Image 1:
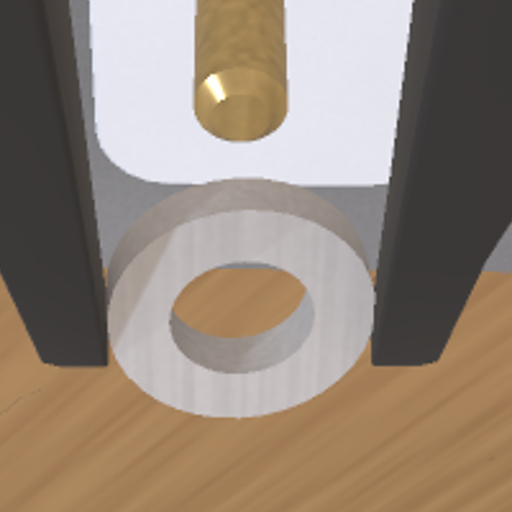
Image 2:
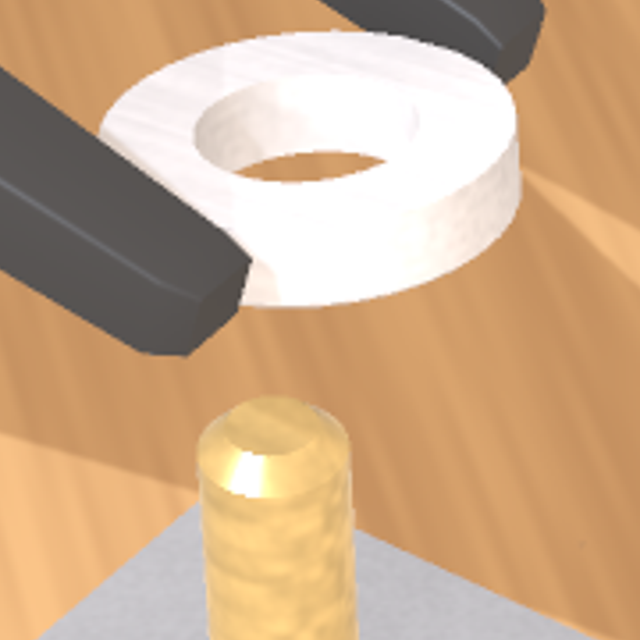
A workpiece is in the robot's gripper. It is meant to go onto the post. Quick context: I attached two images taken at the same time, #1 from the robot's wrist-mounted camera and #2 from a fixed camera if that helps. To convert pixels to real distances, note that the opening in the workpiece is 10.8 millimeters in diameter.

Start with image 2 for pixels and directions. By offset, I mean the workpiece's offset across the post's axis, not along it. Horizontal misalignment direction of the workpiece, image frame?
right
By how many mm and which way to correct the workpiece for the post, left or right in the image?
2.6 mm left
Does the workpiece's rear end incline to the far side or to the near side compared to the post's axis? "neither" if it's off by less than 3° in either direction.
far side
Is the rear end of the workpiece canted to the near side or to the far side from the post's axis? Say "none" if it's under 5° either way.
far side
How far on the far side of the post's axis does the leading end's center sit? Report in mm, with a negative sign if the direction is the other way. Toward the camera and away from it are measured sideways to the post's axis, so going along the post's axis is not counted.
-2.5
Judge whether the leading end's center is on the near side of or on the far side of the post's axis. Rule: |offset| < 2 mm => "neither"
near side
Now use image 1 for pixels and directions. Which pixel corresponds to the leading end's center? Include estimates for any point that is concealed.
(237, 283)
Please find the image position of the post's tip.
(240, 117)
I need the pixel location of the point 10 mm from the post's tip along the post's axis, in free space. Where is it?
(241, 201)
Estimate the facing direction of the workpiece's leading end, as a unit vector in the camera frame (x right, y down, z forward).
[-0.09, -0.67, 0.74]
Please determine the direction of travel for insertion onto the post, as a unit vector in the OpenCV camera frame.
[0.00, -0.75, 0.66]
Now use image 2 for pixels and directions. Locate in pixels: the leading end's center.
(312, 205)
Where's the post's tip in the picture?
(271, 425)
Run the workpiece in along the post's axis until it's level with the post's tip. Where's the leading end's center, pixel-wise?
(325, 454)
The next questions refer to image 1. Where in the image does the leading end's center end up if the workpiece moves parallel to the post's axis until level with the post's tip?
(236, 151)
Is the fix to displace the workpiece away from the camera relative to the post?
No
